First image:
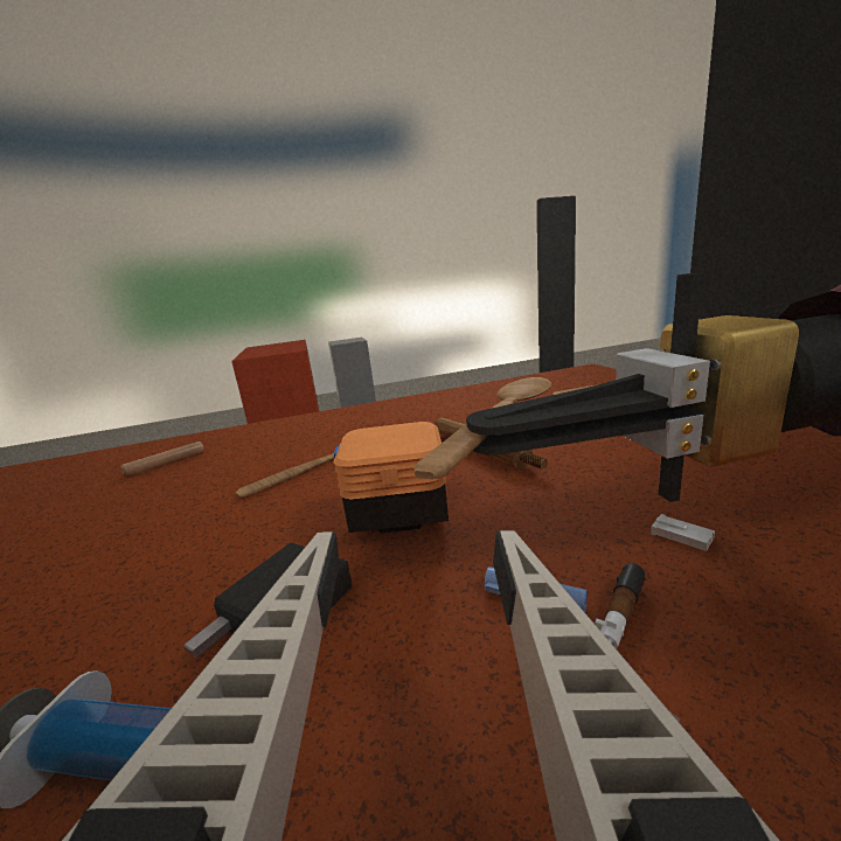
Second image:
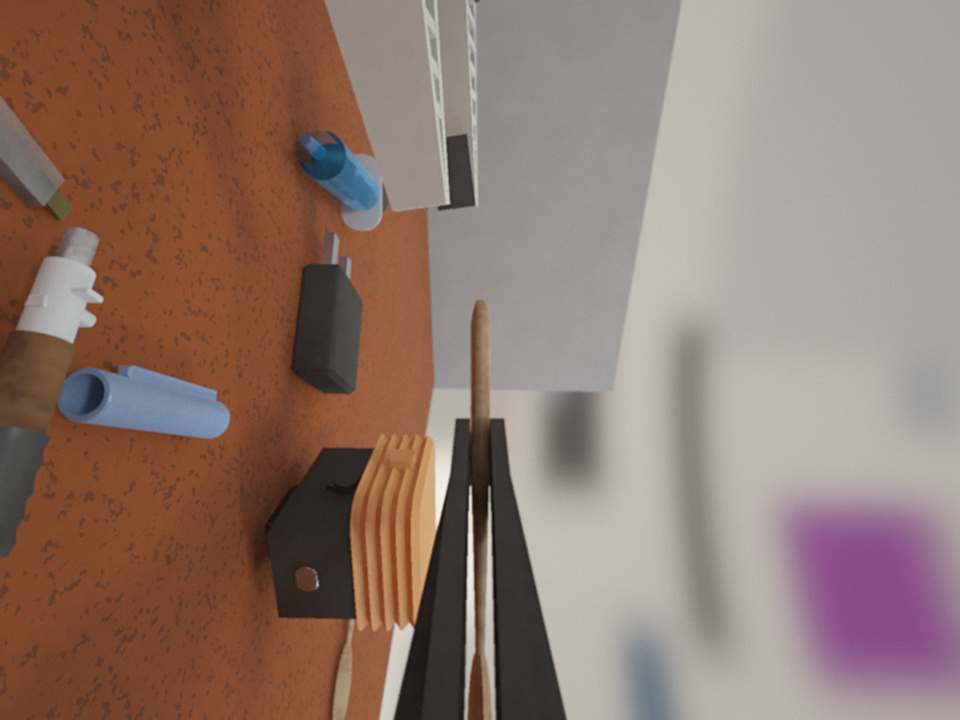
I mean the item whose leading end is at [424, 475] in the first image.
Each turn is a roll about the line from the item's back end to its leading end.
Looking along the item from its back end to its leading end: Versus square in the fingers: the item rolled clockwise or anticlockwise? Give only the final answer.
clockwise
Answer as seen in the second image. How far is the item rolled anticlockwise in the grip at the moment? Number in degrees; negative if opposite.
-4.1
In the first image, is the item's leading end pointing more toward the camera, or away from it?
toward
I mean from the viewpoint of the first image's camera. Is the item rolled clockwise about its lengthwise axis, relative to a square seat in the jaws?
no
